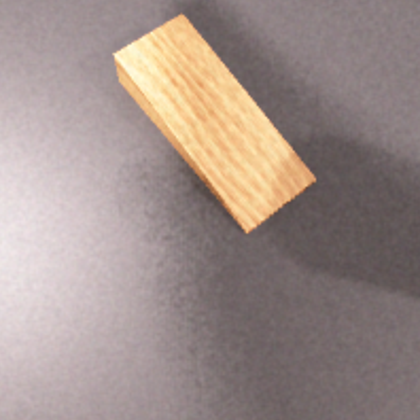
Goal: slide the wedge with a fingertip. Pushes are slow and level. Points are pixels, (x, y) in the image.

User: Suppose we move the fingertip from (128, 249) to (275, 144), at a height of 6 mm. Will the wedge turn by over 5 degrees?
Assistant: Yes.
